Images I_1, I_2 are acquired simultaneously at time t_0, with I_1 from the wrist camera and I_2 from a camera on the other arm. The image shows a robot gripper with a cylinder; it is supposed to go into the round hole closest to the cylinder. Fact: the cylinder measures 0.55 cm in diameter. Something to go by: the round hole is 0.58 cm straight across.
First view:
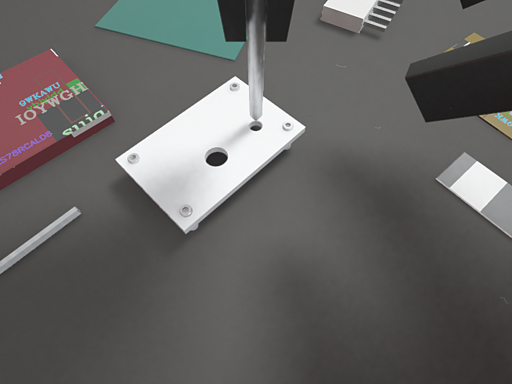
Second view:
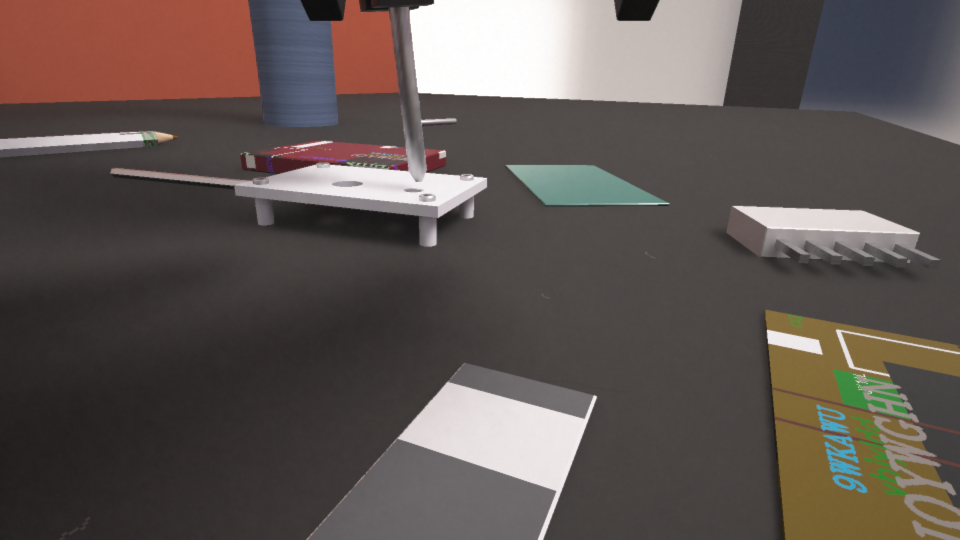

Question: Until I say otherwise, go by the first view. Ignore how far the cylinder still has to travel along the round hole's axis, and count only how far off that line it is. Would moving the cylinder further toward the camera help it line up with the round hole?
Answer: Yes
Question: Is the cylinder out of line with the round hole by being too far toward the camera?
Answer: No
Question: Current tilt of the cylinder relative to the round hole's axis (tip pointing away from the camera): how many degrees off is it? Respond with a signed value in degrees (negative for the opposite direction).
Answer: +6
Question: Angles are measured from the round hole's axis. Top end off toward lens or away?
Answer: toward
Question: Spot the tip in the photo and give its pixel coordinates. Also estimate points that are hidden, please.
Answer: (256, 118)
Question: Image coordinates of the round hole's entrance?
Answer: (255, 125)
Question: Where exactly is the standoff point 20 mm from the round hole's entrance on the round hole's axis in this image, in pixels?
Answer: (255, 90)
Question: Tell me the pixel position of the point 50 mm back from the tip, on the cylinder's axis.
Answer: (256, 13)
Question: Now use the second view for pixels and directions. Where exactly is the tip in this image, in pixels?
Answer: (419, 181)
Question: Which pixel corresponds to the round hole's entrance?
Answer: (413, 190)
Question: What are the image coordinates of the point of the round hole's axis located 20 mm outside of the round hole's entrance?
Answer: (412, 122)
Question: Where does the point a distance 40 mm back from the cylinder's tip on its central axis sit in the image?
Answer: (402, 38)
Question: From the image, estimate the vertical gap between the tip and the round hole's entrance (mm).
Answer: 2.6 mm
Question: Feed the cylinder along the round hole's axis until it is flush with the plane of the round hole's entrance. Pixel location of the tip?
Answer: (419, 189)
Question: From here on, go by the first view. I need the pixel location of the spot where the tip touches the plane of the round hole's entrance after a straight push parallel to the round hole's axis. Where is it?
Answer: (256, 122)
